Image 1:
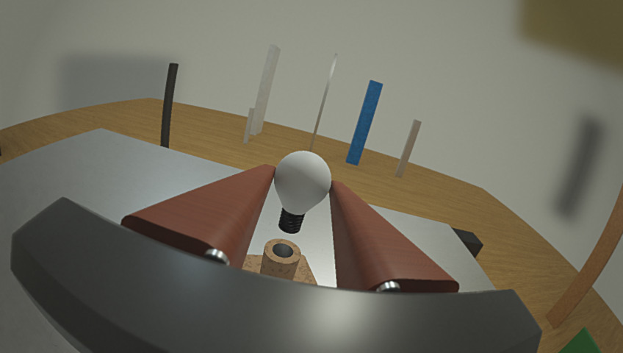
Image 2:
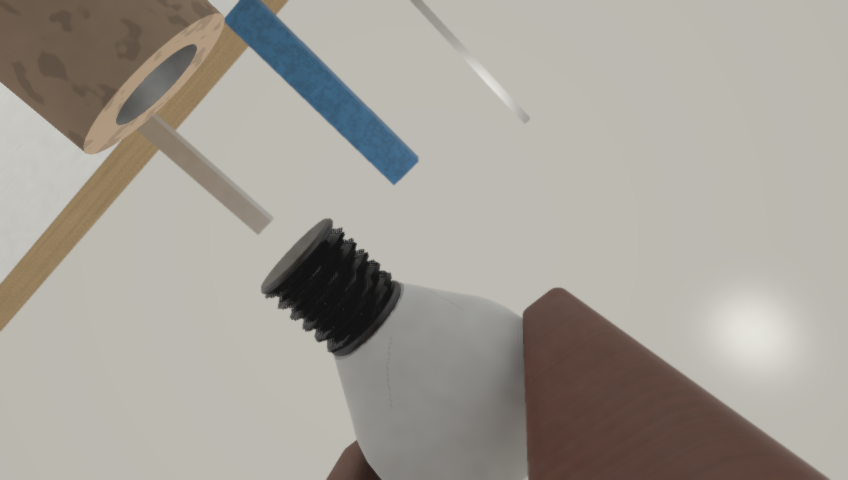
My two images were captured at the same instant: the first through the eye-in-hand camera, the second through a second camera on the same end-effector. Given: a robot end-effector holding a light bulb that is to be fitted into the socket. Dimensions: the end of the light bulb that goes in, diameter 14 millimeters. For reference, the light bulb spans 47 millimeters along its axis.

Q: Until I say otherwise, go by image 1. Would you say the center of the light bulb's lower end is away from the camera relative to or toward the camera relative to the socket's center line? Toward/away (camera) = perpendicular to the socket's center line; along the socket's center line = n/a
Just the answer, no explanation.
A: Toward
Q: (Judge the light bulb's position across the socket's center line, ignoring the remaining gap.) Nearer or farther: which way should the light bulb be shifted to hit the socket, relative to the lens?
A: Farther
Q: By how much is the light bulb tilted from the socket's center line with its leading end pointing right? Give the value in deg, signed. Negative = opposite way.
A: -1.1
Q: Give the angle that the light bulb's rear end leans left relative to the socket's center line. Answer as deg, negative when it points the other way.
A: -1.1
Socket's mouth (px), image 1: [282, 250]
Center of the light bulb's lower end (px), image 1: [289, 227]
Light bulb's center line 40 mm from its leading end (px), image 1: [306, 166]
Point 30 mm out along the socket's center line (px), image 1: [291, 215]
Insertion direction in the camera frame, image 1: [-0.25, 0.90, 0.35]
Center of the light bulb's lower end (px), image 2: [294, 252]
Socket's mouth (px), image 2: [157, 85]
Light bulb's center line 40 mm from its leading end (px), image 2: [491, 430]
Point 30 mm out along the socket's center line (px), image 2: [318, 229]
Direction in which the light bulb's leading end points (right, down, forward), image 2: [-0.69, -0.68, -0.26]
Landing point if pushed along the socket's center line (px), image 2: [117, 98]
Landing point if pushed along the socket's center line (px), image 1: [280, 260]
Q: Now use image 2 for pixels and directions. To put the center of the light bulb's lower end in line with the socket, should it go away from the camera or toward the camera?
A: Away
